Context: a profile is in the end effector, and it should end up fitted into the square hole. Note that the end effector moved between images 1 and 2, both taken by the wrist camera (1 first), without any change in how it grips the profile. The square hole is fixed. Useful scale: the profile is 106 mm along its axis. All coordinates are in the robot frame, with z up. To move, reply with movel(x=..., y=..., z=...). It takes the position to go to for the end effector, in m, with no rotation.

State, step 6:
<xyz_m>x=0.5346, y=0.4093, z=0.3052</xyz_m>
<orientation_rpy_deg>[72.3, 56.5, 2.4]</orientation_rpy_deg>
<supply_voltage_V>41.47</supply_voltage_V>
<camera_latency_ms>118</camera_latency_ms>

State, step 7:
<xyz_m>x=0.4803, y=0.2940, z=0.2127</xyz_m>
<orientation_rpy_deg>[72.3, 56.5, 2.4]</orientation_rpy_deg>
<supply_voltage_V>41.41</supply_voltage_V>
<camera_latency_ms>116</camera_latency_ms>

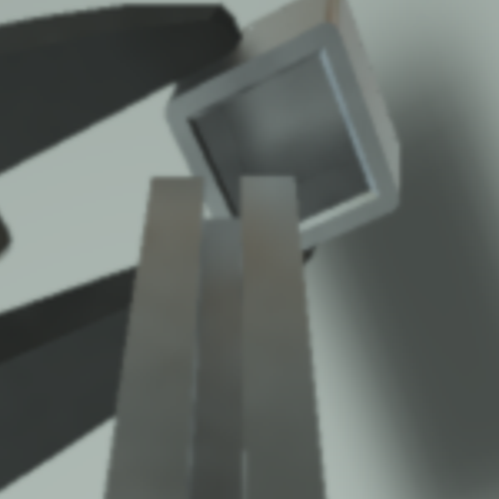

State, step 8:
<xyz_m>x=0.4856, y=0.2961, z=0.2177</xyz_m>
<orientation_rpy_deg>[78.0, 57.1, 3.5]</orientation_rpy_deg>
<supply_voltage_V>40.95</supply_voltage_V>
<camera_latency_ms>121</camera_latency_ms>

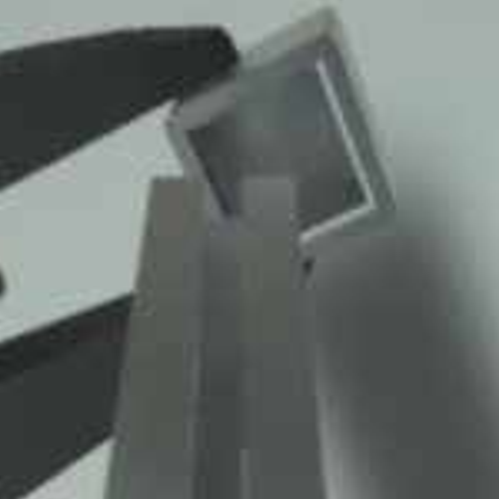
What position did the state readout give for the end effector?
x=0.4856, y=0.2961, z=0.2177

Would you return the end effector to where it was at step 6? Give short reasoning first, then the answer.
Now at x=0.4856, y=0.2961, z=0.2177
Move by x=0.0490, y=0.1132, z=0.0875
x: 0.4856 + 0.0490 = 0.5346
y: 0.2961 + 0.1132 = 0.4093
z: 0.2177 + 0.0875 = 0.3052
=> movel(x=0.5346, y=0.4093, z=0.3052)
